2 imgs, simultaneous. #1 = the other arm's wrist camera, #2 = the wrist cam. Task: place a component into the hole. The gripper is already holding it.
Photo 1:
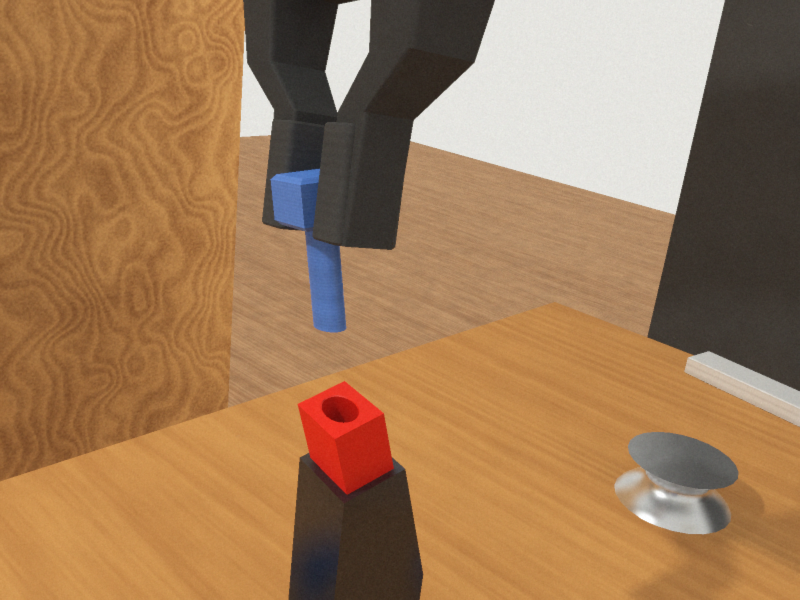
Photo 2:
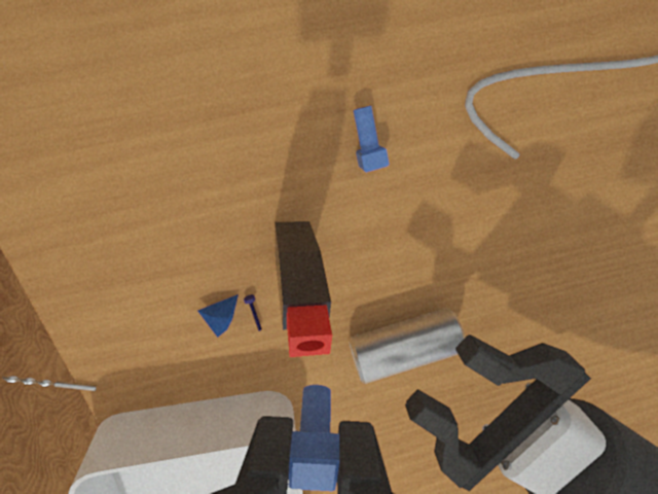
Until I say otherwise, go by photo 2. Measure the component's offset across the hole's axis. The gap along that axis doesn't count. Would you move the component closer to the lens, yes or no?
No

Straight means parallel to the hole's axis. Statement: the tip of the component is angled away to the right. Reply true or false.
true

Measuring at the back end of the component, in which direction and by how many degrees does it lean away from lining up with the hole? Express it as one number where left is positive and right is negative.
+8.1°

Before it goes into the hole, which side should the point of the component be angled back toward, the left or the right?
It should be angled back toward the left.

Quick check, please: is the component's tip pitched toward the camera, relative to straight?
No

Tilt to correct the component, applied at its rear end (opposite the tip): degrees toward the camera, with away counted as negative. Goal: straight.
-12.7°
